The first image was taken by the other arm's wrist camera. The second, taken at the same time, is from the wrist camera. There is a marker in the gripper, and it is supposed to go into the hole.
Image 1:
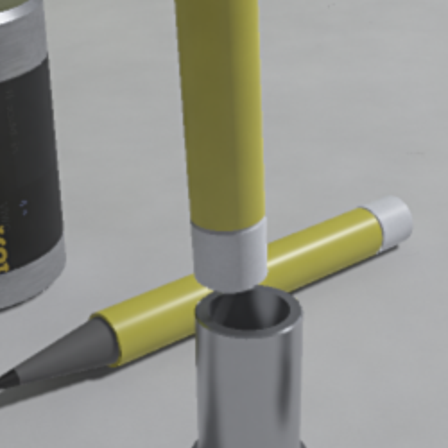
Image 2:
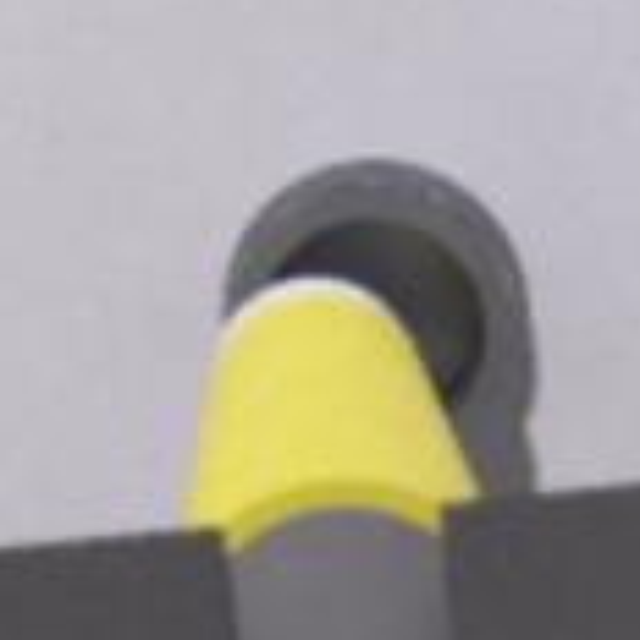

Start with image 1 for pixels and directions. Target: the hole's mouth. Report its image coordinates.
(248, 309)

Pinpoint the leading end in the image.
(230, 276)

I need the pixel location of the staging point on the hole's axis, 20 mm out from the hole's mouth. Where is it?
(248, 222)

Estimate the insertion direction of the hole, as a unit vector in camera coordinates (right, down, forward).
[0.02, 0.87, 0.49]

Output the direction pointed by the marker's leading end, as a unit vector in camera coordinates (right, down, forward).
[0.06, 0.85, 0.52]

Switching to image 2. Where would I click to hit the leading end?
(315, 381)

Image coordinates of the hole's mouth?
(371, 332)

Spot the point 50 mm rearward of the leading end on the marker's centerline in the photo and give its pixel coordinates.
(325, 469)

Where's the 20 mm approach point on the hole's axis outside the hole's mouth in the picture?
(369, 346)

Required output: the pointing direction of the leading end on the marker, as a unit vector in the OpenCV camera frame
[0.06, 0.09, 0.99]

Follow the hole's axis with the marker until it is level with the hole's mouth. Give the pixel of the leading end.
(317, 376)

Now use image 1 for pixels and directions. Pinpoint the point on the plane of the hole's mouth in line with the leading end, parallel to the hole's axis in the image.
(231, 300)

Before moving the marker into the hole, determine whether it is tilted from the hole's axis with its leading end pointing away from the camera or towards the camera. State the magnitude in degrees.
Away, 2°

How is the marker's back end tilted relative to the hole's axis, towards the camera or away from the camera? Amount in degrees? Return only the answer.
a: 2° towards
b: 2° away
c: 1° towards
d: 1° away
a

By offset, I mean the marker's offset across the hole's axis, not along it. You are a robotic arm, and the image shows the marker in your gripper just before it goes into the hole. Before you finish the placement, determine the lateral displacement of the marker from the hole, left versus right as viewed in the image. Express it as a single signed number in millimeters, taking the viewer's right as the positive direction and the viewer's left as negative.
-3.7 mm

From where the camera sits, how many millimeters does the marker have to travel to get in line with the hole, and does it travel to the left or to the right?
3.7 mm, to the right

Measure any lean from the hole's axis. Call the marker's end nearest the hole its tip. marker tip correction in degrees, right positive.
-2

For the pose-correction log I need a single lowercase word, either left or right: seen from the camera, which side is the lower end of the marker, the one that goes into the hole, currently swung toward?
right

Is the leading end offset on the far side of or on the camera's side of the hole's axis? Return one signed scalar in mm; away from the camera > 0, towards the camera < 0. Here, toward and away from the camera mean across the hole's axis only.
3.9

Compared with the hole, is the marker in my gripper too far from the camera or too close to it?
It's too far from the camera.
